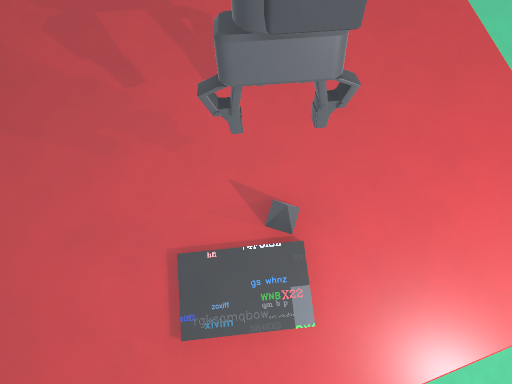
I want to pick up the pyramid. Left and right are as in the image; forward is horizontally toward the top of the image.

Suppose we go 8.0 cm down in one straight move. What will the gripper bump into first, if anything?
Nothing
